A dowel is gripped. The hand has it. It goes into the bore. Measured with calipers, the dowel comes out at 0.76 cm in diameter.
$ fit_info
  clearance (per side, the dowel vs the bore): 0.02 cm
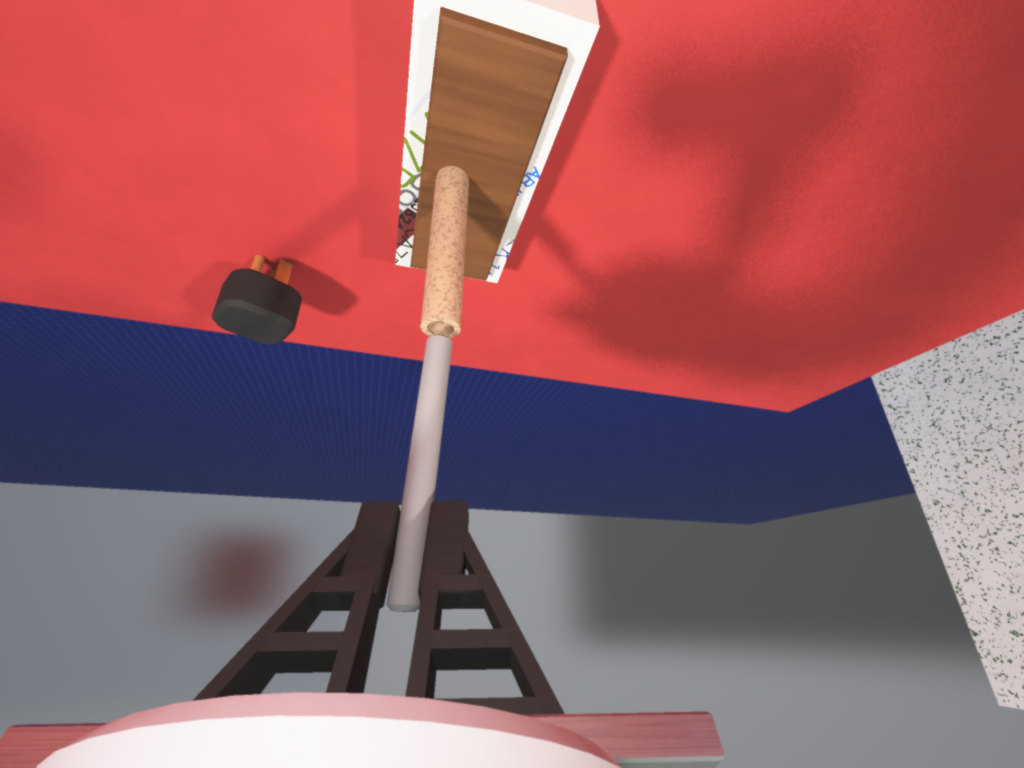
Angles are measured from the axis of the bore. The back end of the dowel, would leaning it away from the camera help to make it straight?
Yes

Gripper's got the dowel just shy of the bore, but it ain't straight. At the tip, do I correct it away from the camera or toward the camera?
Toward

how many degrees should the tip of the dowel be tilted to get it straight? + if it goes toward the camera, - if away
+3°

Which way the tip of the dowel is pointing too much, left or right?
It points too much to the right.

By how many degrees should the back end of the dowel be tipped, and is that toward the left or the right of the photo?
3°, toward the right.

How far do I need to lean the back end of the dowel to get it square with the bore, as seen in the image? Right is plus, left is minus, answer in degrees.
3°

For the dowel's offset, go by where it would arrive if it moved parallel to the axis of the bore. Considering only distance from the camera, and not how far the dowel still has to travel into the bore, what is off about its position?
It is too far from the camera
